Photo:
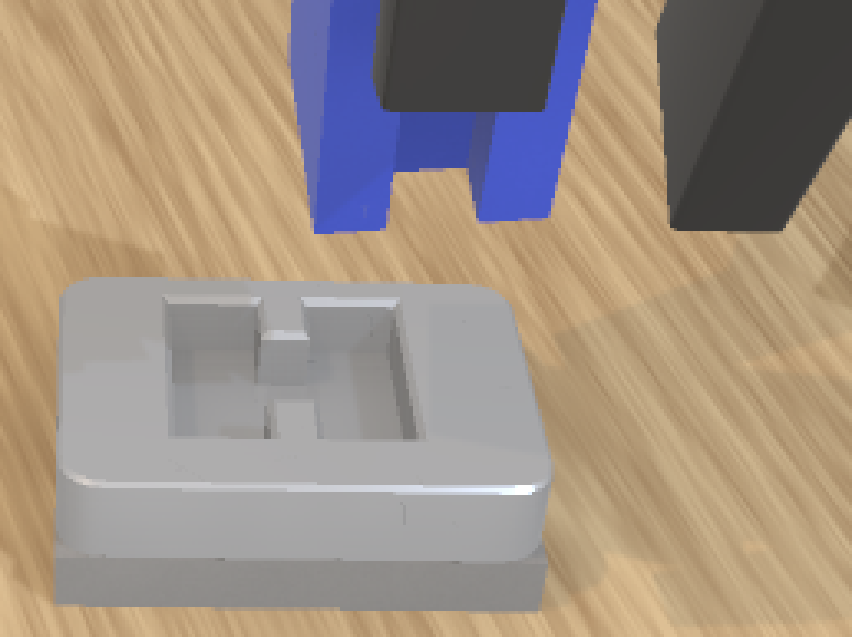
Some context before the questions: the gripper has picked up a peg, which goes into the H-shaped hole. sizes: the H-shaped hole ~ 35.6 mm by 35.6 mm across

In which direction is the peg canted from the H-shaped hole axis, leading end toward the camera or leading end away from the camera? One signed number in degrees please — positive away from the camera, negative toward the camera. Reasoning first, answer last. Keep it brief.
If it were straight, the peg would be seen about 62° from end-on
It's seen about 43° from end-on
Its rear end leans 62 - 43 = 19° toward the camera, so its leading end points away from the camera
So: 19

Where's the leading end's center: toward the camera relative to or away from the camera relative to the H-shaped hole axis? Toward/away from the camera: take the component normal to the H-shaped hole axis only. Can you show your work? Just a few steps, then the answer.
Leading end at [415, 136], H-shaped hole at [289, 365]
Gap along the axis ≈ 43.2 mm
Pushed straight in, it lands at [381, 399]
Its miss has a component of 24.6 px toward the camera
Scale that way ≈ 3.81 px/mm
Offset = 24.6 / 3.81 = 6.5 mm
So: toward

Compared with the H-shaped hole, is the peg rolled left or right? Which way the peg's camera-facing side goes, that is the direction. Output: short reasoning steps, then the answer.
Across its leading end, its midline runs from [300, 144] to [530, 128]
Matched to the H-shaped hole, that would run from [300, 139] to [531, 133]
So it's rolled about 3° right
So: right

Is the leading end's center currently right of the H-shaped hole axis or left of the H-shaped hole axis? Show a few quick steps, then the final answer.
Leading end at [415, 136], H-shaped hole at [289, 365]
Gap along the axis ≈ 43.2 mm
Pushed straight in, it lands at [381, 399]
Its miss has a component of 94.9 px right
Scale that way ≈ 6.67 px/mm
Offset = 94.9 / 6.67 = 14.2 mm
So: right

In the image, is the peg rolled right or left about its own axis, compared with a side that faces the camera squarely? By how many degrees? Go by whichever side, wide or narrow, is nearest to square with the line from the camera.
13° right
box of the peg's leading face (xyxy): [291, 46, 545, 231]
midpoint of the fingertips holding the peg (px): [424, 5]
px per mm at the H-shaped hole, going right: 6.6
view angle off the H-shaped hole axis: 56°
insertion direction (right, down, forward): [-0.04, 0.73, 0.68]
